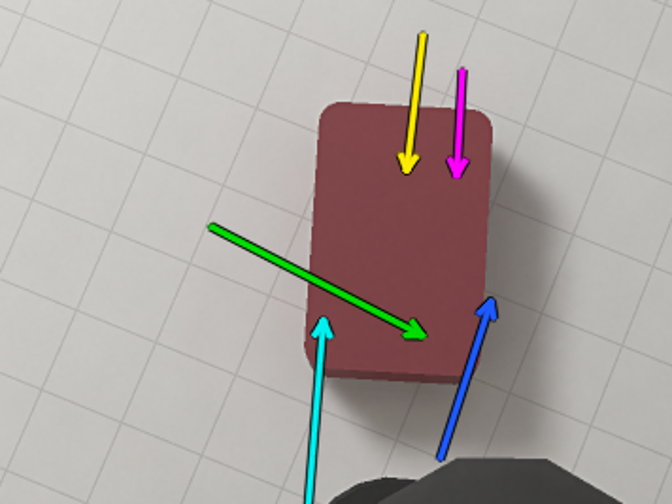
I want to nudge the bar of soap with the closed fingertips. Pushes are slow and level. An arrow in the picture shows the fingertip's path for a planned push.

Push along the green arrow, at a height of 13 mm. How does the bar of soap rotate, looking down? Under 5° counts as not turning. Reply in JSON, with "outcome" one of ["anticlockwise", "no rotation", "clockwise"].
{"outcome": "anticlockwise"}
